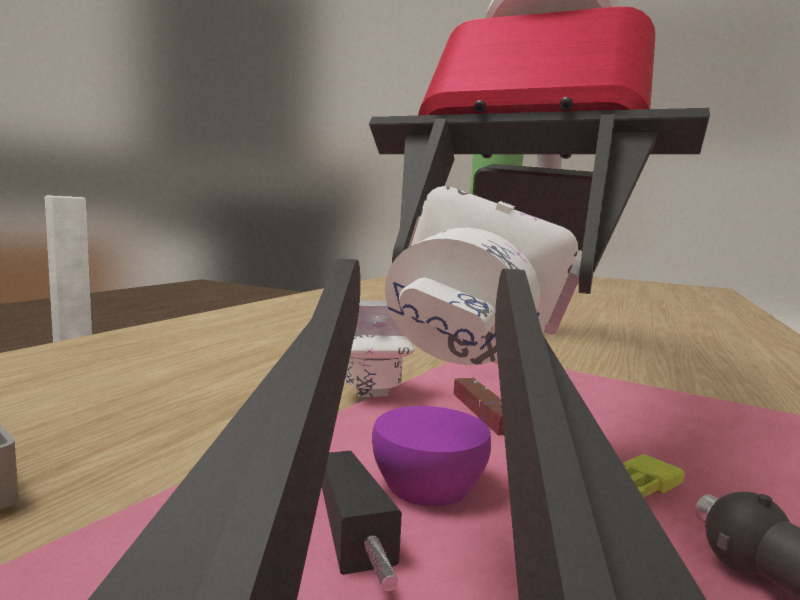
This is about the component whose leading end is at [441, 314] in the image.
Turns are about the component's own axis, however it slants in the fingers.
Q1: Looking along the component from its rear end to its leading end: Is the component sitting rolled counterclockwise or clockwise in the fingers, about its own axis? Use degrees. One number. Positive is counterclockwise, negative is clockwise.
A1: +17
